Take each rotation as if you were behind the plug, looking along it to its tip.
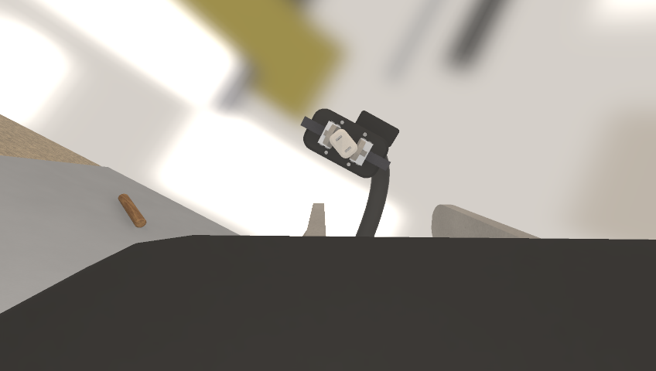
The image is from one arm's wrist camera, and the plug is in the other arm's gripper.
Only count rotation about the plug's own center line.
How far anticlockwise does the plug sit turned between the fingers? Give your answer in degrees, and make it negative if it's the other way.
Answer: 22.4
